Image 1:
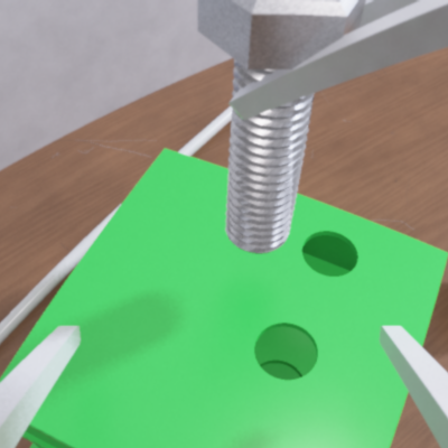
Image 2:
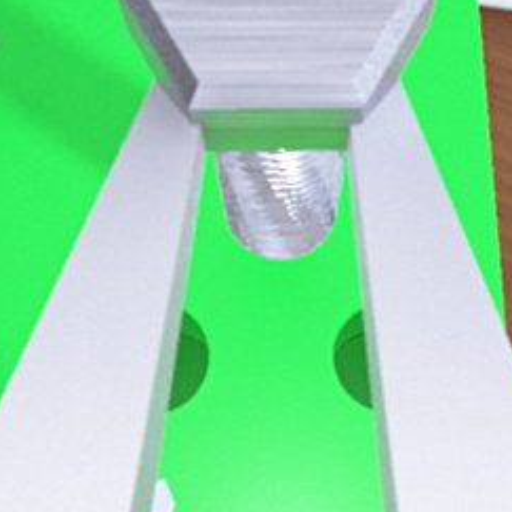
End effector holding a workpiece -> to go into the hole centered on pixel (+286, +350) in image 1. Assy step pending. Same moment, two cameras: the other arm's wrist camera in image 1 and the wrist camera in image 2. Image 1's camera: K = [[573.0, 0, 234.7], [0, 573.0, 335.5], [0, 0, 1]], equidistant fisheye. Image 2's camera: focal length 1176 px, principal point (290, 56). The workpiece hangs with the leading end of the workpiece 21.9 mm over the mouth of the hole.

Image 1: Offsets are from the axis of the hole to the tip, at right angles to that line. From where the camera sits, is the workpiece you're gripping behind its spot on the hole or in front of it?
Behind

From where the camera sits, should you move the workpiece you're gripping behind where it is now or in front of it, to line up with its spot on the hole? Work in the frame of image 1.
In front
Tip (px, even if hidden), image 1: (257, 230)
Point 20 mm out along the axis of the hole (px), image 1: (294, 318)
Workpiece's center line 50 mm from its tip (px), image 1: (272, 102)
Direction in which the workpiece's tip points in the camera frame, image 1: [-0.04, 0.48, 0.88]
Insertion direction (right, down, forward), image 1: [-0.04, 0.48, 0.88]
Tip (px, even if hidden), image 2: (281, 206)
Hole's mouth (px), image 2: (154, 357)
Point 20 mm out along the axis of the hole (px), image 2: (141, 335)
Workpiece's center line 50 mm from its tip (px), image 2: (278, 95)
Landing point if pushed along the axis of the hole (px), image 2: (282, 241)
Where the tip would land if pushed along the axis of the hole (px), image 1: (252, 270)
